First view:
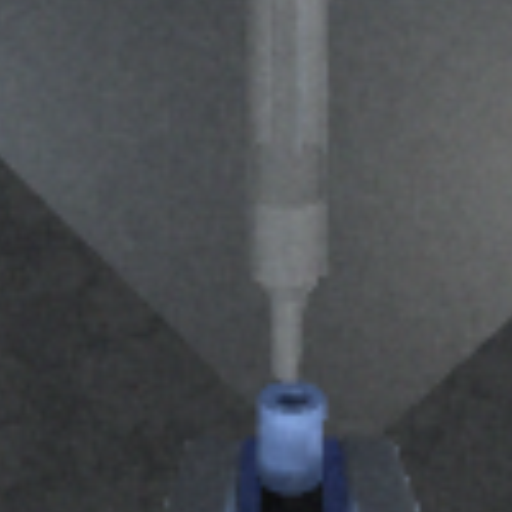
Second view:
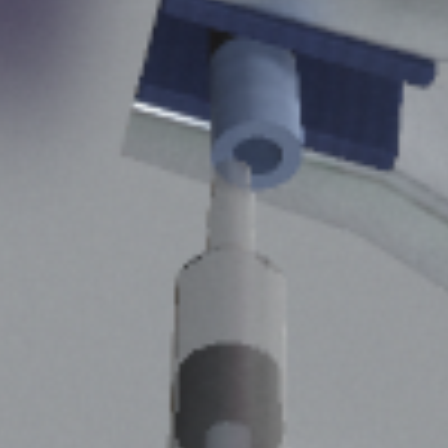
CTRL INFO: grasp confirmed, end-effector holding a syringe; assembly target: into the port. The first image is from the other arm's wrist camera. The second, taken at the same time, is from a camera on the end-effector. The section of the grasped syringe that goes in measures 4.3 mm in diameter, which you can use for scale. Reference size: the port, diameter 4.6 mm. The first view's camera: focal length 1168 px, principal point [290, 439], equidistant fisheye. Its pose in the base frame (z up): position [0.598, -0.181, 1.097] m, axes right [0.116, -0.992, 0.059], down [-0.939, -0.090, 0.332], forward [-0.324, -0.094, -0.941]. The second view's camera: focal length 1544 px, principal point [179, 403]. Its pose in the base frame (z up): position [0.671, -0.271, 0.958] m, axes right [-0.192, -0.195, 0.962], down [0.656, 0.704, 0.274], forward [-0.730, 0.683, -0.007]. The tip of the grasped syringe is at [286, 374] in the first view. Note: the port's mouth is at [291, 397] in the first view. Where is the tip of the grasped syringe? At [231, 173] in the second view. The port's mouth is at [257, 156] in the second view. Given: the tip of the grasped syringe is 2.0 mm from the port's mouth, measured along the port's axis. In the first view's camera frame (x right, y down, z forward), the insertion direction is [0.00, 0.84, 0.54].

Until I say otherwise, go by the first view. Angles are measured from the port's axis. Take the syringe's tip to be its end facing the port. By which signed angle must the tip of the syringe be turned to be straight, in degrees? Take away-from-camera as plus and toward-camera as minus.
+2°
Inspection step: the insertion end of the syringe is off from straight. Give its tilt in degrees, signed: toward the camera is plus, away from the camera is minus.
2°
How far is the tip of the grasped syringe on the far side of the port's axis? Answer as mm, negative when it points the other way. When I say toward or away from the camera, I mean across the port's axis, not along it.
+2
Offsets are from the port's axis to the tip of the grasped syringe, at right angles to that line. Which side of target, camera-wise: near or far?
Far.
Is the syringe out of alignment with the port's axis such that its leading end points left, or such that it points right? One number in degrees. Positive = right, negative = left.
0
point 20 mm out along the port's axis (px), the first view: [292, 250]
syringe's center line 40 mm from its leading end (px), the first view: [287, 60]
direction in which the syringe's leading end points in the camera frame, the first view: [-0.01, 0.86, 0.50]
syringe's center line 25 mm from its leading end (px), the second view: [228, 390]
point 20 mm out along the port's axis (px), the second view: [266, 324]
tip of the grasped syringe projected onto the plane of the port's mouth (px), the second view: [231, 157]
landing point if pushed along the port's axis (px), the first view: [286, 388]
